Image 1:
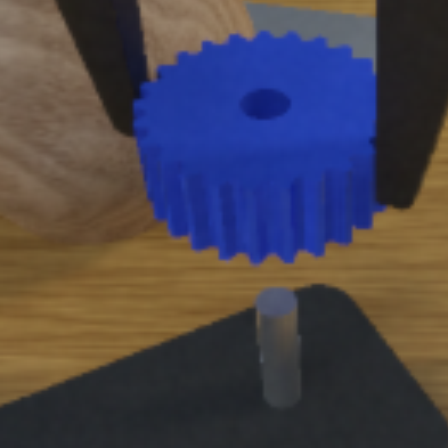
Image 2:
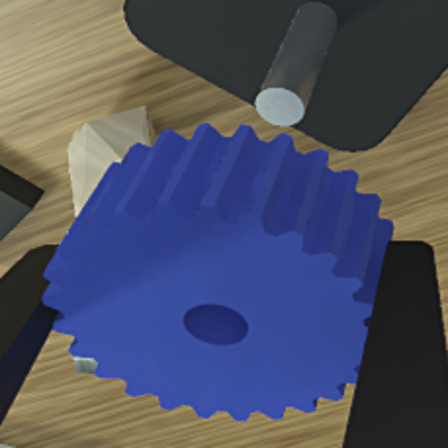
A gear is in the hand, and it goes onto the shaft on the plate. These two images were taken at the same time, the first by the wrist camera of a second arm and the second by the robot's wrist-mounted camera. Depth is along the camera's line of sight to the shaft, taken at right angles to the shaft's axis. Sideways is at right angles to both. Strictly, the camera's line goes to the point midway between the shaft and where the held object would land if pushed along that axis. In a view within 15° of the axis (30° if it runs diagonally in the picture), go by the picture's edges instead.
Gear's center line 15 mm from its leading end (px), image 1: (265,107)
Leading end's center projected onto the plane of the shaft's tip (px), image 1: (277,285)
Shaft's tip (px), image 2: (279,107)
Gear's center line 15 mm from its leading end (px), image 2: (217,320)
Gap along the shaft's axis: 27 mm

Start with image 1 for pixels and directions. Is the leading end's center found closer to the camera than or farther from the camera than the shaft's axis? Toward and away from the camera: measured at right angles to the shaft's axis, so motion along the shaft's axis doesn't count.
Farther

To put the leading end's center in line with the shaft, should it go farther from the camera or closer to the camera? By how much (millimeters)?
Closer, 4 mm
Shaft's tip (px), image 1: (275,301)
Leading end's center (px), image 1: (270,178)
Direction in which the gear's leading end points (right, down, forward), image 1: [0.01, 0.62, 0.79]

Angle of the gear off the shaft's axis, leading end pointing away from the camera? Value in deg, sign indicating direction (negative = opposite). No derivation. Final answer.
0
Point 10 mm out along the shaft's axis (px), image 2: (264,143)
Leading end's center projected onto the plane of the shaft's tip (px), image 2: (292,126)
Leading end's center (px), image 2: (249,239)
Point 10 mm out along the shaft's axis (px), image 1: (273,265)

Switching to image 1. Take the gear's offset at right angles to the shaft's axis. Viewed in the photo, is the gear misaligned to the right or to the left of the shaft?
Right

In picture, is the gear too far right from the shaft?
Yes
